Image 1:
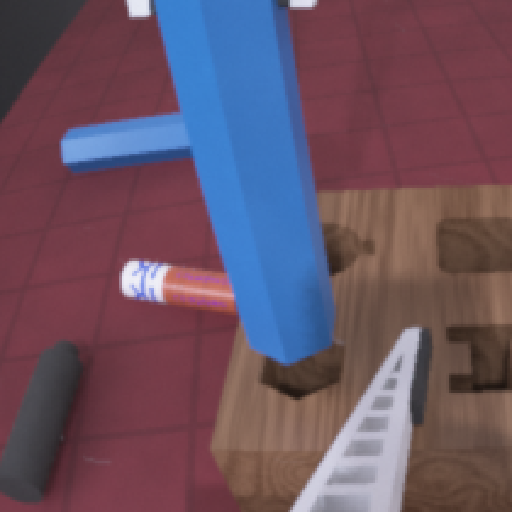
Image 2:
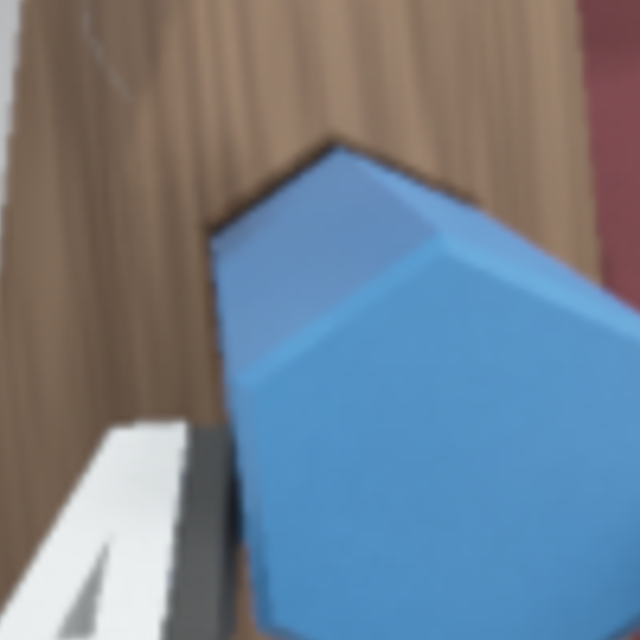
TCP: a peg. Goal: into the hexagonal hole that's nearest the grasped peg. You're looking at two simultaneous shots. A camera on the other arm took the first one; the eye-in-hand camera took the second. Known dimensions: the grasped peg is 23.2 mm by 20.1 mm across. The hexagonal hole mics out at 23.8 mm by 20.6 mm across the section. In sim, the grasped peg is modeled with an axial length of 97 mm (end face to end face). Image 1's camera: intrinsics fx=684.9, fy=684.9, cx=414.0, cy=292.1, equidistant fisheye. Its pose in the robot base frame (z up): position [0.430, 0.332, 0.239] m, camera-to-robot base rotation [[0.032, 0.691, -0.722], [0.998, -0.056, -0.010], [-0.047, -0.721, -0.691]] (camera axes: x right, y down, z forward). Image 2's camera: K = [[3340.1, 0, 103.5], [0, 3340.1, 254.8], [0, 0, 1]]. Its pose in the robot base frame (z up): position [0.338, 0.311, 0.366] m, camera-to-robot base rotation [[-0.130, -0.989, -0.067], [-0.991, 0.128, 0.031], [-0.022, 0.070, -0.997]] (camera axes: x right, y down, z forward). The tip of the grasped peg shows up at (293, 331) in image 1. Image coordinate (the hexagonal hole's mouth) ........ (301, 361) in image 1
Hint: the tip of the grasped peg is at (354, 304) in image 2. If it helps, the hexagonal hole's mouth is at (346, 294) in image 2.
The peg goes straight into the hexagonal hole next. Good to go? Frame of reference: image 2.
Yes. It's lined up and straight, so push it straight in.
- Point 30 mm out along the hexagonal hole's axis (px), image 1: (280, 276)
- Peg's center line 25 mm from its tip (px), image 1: (275, 253)
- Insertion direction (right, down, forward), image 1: [0.05, 0.72, 0.69]
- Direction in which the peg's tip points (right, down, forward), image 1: [0.05, 0.72, 0.69]
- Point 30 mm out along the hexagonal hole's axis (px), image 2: (368, 330)
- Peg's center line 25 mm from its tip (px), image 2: (373, 336)
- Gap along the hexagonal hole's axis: 12 mm
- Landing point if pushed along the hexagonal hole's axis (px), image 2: (346, 291)
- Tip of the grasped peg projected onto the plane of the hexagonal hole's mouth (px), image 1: (301, 362)
